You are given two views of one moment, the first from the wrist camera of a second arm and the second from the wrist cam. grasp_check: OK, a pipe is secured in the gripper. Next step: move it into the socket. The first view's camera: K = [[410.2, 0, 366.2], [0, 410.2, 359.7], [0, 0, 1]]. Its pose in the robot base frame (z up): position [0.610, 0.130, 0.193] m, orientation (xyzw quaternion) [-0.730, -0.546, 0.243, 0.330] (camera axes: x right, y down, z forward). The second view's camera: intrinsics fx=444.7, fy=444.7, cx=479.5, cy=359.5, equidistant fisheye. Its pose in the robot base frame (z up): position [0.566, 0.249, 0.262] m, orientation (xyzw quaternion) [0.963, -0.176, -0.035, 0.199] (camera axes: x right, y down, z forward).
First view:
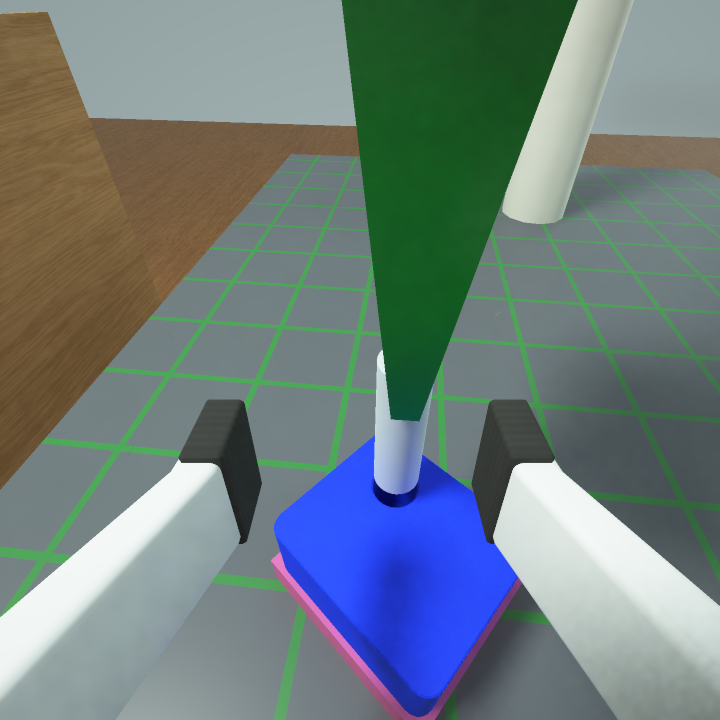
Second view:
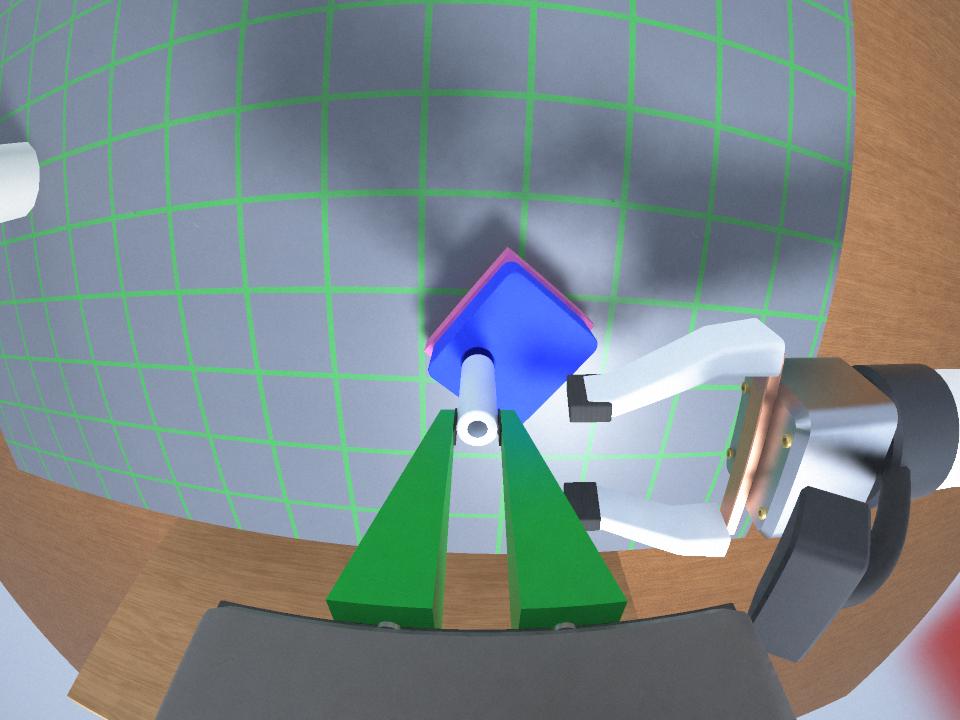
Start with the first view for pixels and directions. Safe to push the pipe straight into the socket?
Yes. It's lined up and straight, so slide it straight in.
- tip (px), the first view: (396, 473)
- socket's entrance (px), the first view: (395, 485)
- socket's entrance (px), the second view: (477, 363)
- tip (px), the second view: (477, 369)
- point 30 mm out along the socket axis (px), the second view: (477, 390)
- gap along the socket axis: 8 mm
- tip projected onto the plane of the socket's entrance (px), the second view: (477, 362)
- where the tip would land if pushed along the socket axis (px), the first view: (395, 486)

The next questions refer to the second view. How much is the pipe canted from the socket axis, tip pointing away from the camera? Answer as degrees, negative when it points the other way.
0
